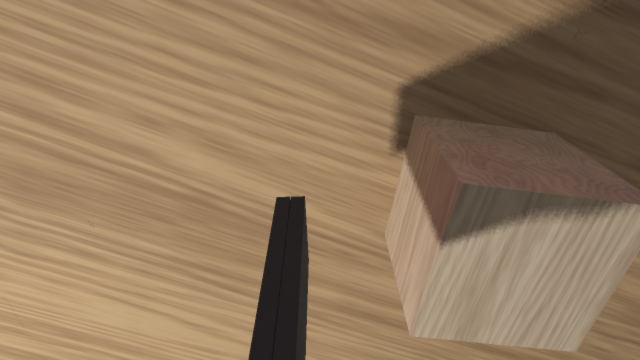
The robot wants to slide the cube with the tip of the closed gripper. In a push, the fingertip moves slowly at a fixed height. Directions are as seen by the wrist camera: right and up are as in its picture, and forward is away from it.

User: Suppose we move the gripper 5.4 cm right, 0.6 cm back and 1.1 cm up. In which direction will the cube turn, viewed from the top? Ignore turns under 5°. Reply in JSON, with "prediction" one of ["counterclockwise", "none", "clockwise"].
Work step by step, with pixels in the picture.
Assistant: The push goes from (293, 227) to (476, 193).
In the picture, it goes mostly right.
The center of mass is at (489, 224). Projected to the push's height, it's at (507, 250).
The push's line passes above the center of mass.
Pushing right, above the center of mass, turns it clockwise.
Answer: {"prediction": "clockwise"}
